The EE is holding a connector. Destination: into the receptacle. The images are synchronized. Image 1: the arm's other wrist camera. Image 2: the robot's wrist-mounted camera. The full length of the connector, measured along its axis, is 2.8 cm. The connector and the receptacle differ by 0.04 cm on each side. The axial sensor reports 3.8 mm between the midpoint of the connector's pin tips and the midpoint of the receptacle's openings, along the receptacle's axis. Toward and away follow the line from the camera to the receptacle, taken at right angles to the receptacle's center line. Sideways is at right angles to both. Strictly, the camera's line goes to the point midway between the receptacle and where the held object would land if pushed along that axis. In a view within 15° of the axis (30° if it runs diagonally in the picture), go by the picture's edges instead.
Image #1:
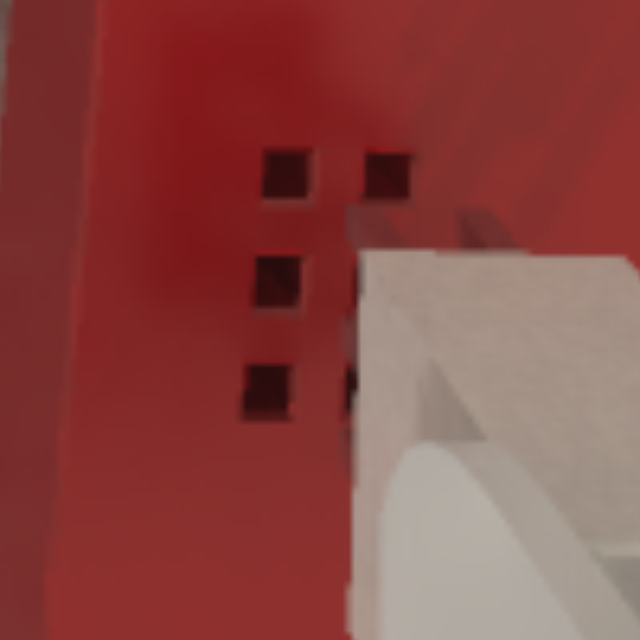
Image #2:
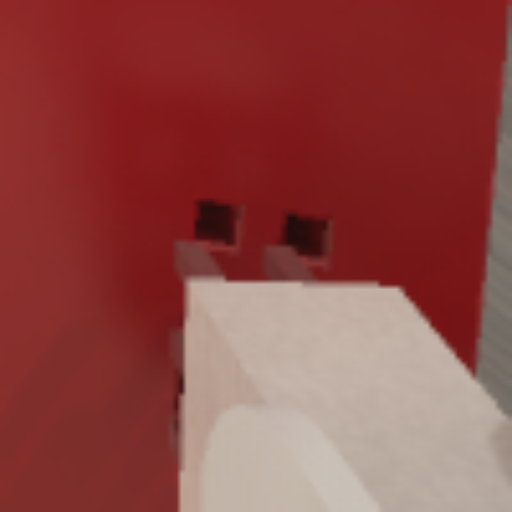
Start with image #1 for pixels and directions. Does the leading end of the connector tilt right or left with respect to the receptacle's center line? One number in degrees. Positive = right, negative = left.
6
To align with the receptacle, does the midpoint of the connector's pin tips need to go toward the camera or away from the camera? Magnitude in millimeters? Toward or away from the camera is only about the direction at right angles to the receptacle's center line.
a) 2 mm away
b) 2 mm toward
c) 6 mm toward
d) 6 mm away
b
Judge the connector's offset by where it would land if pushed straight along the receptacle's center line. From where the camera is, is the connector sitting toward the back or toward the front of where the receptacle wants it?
back
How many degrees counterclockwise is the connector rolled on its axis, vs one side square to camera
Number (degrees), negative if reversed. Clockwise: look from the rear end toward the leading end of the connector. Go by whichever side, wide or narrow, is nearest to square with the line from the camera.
-35
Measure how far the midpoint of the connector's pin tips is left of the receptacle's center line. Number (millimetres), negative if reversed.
-1
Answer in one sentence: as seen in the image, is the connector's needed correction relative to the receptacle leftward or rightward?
Its needed correction is leftward.
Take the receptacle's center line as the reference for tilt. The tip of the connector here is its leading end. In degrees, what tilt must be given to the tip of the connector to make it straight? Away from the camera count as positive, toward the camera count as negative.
-6°
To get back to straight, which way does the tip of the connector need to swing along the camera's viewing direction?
Toward the camera
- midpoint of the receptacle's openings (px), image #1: [330, 285]
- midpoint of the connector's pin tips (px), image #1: [414, 334]
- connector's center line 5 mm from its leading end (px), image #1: [456, 397]
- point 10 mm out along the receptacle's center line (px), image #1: [439, 411]
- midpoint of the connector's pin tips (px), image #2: [229, 345]
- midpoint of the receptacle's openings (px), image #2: [253, 318]
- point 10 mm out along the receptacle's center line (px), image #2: [295, 418]
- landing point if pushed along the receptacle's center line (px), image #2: [215, 309]
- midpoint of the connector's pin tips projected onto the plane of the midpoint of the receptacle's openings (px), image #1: [373, 289]
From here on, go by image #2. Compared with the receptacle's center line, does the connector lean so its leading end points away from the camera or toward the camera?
toward
